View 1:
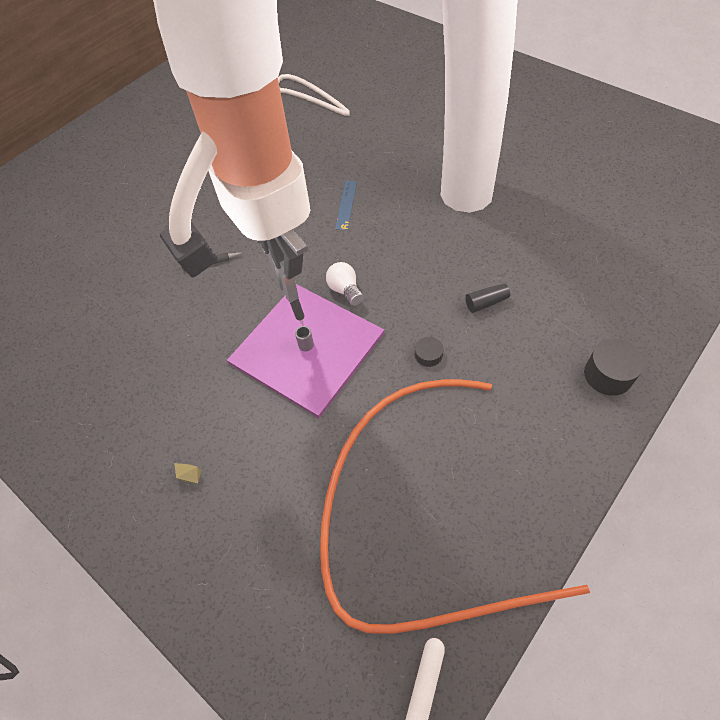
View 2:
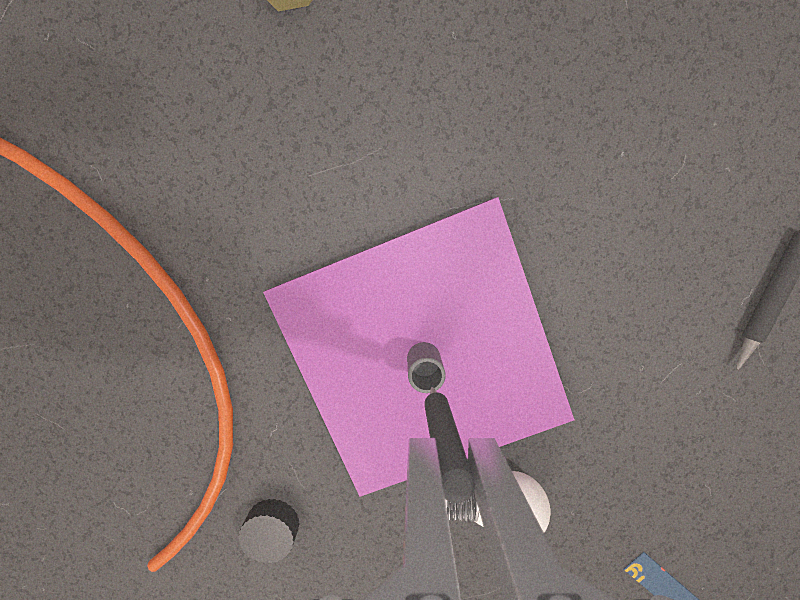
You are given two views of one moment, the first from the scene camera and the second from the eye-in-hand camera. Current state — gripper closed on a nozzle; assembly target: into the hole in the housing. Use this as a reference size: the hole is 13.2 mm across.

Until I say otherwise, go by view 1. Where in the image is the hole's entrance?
[302, 332]

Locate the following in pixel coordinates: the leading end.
[303, 325]

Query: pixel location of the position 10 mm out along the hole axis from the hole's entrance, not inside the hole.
[301, 326]

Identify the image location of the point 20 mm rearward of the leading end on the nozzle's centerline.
[299, 314]

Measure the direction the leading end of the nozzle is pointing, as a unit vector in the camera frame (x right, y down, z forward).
[0.11, 0.49, 0.86]

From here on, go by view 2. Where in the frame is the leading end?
[432, 388]

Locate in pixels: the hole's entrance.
[426, 376]

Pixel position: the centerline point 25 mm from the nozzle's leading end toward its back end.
[438, 412]

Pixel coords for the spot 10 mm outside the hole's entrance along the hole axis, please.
[428, 385]

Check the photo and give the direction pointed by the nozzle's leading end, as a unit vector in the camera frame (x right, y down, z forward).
[-0.01, -0.13, 0.99]

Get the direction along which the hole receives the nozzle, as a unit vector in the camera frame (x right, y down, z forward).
[0.00, -0.19, 0.98]

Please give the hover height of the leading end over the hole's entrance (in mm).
6.7

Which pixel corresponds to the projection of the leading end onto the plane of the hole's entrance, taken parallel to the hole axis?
[431, 382]

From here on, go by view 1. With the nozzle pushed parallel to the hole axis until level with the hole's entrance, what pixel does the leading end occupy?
[304, 329]

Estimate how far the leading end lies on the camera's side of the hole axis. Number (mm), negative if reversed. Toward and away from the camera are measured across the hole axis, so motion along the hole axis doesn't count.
-2.8

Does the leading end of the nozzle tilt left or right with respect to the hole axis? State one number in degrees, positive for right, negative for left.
3

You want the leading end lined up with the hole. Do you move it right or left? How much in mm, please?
2.0 mm left

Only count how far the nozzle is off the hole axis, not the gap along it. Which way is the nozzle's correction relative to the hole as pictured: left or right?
Left

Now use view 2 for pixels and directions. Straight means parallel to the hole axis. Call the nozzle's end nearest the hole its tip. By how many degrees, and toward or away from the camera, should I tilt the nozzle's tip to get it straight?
3 degrees, toward the camera.

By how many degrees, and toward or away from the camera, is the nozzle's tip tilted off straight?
3 degrees, away from the camera.

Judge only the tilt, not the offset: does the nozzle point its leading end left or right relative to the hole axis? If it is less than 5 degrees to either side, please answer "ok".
ok
